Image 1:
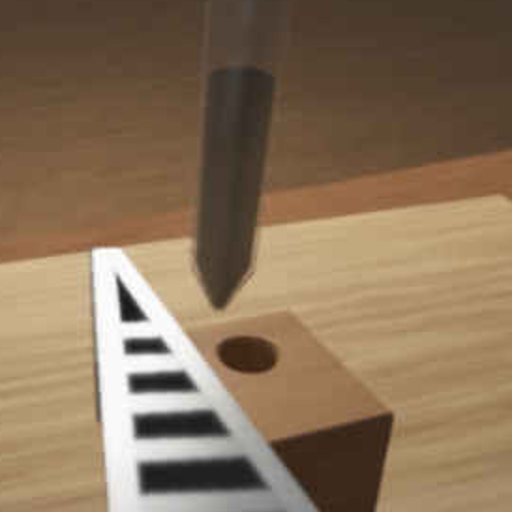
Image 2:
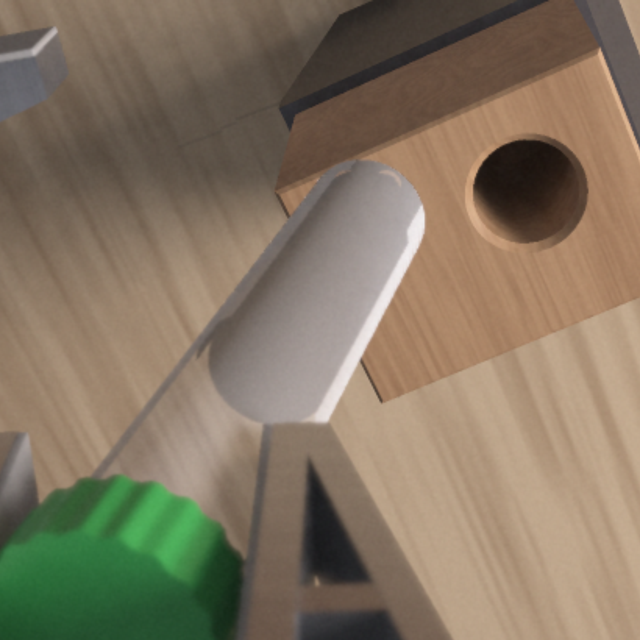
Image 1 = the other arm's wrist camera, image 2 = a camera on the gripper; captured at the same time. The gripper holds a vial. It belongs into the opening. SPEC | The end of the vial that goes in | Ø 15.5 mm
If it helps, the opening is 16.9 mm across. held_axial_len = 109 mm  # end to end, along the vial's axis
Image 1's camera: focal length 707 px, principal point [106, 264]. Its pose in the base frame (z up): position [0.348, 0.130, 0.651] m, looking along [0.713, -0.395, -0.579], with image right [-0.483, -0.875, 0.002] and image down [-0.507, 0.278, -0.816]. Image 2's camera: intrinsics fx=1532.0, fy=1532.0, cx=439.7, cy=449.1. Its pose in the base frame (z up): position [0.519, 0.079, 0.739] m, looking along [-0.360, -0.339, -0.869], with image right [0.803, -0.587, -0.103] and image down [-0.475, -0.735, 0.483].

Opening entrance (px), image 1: [248, 354]
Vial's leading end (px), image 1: [218, 307]
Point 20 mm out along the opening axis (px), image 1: [252, 295]
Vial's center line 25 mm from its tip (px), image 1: [226, 226]
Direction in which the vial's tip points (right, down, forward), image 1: [0.02, 0.78, 0.63]
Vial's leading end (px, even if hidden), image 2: [387, 183]
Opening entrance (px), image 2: [526, 194]
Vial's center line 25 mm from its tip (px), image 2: [346, 247]
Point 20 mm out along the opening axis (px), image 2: [536, 234]
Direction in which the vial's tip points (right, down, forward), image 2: [0.17, -0.46, 0.87]
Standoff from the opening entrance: 28.8 mm
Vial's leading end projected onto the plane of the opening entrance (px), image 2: [389, 131]
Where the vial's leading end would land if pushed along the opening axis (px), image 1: [214, 398]

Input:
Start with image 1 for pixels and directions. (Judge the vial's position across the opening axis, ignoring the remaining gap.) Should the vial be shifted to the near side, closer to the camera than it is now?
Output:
No

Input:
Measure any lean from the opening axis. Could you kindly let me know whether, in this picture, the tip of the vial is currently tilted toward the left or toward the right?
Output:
The tip is tilted toward the left.

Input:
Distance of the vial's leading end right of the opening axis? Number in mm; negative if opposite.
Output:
-8.8

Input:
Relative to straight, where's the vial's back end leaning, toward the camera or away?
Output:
It's leaning toward the camera.
